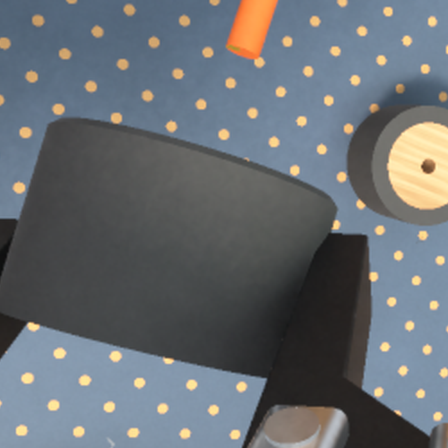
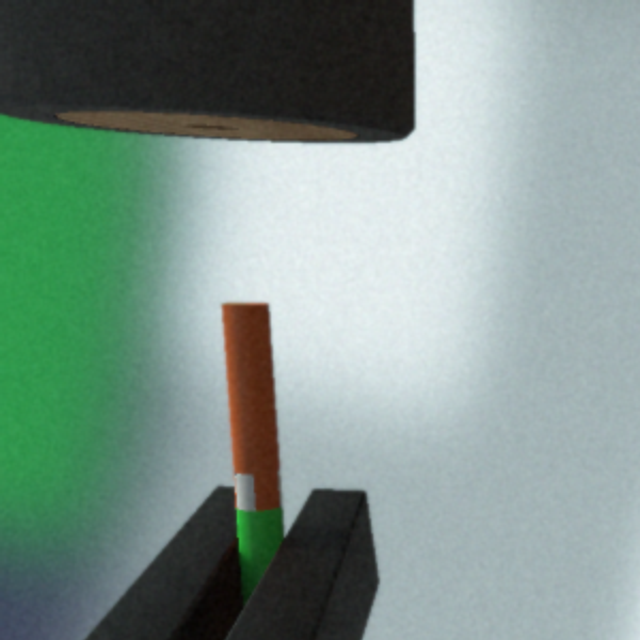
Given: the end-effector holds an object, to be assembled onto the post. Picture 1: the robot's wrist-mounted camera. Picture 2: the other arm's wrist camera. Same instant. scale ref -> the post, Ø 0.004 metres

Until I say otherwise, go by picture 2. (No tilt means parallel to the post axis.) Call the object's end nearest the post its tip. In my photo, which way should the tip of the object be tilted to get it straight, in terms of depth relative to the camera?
Away from the camera
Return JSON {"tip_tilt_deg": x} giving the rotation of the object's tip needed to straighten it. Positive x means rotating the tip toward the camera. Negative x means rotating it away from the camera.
{"tip_tilt_deg": -1.6}
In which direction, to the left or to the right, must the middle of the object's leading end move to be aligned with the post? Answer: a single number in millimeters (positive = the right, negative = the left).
1.6
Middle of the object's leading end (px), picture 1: (200, 163)
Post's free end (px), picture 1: (242, 52)
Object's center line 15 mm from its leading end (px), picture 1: (163, 290)
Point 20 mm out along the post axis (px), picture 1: (188, 213)
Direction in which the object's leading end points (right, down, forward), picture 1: [0.25, -0.96, 0.10]
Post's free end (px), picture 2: (245, 303)
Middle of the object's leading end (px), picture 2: (212, 127)
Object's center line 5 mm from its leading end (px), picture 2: (210, 63)
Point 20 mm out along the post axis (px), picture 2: (228, 56)
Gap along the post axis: 14.4 mm
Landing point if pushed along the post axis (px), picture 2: (225, 303)
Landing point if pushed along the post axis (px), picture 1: (238, 47)
